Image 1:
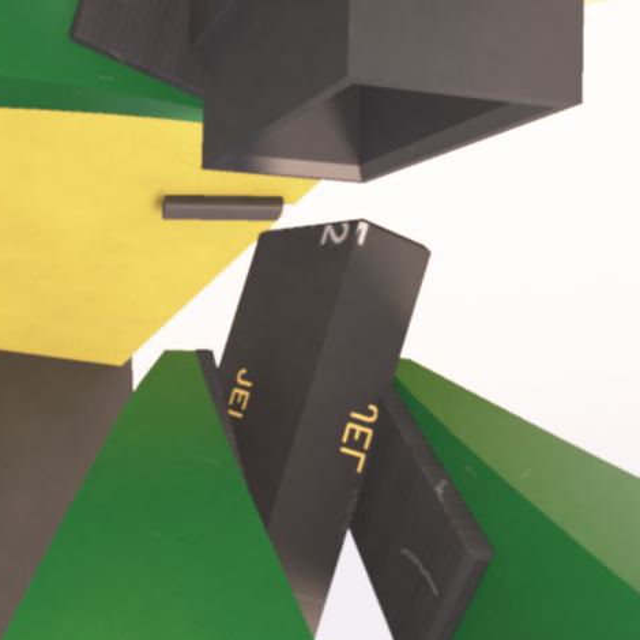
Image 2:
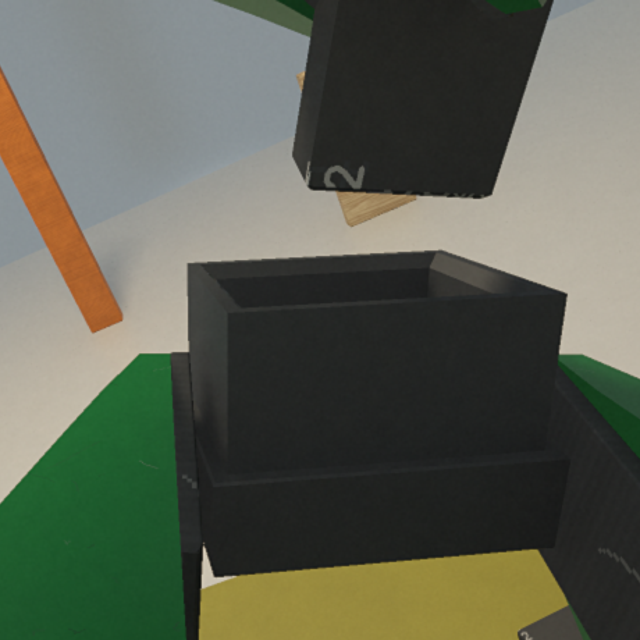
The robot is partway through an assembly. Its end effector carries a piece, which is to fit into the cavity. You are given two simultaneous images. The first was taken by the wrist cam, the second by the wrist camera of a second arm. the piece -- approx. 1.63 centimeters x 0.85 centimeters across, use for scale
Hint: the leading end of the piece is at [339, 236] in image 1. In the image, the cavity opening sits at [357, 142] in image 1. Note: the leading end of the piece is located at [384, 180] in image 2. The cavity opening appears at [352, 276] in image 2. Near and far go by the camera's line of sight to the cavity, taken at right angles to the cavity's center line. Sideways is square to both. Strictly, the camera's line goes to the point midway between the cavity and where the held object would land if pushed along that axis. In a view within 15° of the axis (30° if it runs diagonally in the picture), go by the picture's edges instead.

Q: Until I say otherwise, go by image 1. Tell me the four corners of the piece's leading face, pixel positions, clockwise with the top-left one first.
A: [268, 229], [363, 217], [424, 244], [320, 250]

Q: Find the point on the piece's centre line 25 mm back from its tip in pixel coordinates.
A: [268, 468]

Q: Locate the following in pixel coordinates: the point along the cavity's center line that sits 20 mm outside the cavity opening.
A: [353, 342]

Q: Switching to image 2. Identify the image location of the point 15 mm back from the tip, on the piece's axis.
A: [425, 5]

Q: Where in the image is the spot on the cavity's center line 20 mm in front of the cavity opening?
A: [364, 55]

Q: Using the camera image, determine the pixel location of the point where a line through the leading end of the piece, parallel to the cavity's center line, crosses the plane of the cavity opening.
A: [378, 275]

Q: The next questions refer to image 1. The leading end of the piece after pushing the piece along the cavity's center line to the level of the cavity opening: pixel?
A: [341, 149]

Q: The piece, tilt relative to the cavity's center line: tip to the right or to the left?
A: Right

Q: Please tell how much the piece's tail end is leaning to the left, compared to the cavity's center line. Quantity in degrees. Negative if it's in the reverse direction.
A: 14

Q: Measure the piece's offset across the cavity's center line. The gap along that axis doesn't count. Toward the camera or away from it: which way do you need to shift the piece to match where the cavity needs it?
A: Toward

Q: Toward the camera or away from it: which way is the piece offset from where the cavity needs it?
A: Away

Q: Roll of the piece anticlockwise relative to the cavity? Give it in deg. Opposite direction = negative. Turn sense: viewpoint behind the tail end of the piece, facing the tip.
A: -7

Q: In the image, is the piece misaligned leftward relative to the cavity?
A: Yes

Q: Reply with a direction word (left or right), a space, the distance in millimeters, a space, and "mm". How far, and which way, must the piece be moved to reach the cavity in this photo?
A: right 1.5 mm

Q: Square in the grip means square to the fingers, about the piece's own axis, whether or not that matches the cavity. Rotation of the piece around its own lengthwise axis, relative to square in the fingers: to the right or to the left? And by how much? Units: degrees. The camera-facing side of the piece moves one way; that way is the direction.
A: Right, 20°
